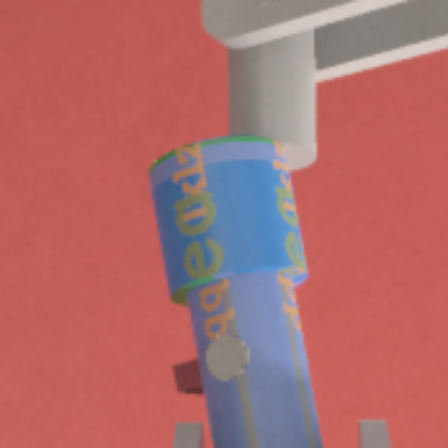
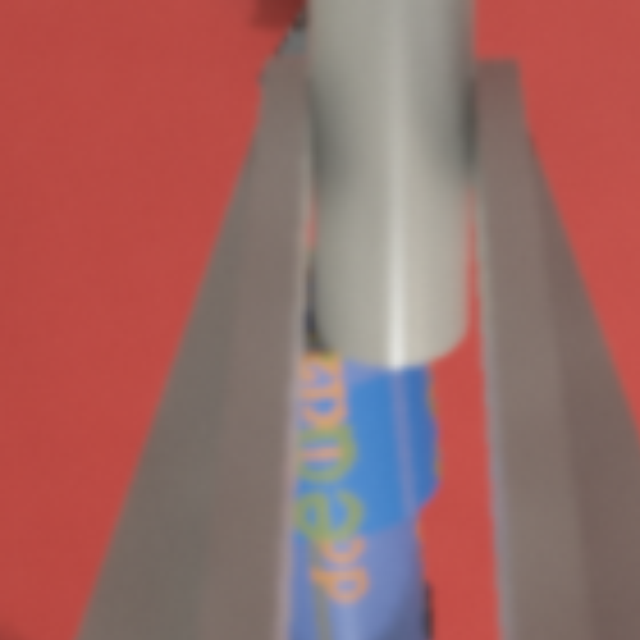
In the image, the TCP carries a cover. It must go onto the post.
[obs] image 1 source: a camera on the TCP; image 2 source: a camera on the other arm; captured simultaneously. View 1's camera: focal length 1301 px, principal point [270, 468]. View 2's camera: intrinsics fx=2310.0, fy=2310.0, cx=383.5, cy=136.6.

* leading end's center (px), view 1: [216, 161]
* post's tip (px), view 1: [272, 157]
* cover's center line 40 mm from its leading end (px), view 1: [267, 445]
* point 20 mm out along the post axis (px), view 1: [273, 297]
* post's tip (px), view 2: [391, 318]
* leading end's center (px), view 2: [310, 296]
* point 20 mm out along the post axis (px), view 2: [390, 503]
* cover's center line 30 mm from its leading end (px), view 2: [344, 591]
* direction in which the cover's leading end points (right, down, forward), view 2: [-0.09, -0.90, -0.42]
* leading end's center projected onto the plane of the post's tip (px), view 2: [310, 279]
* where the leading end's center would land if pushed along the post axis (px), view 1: [216, 149]

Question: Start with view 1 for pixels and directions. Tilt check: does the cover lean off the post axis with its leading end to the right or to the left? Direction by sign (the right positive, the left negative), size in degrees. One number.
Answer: -10

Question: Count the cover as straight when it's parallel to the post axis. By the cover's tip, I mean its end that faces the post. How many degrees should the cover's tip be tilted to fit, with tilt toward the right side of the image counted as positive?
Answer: 10°

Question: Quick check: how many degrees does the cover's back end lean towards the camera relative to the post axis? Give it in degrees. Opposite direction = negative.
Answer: 0

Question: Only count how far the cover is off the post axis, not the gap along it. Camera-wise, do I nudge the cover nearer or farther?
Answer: farther

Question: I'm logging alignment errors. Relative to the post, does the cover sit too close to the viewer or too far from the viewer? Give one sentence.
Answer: It sits too close to the viewer.

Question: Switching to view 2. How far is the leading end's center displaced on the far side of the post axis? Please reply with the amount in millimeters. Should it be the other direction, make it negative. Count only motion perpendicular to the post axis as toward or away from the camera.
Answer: +5.3

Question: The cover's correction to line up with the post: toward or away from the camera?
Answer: Toward
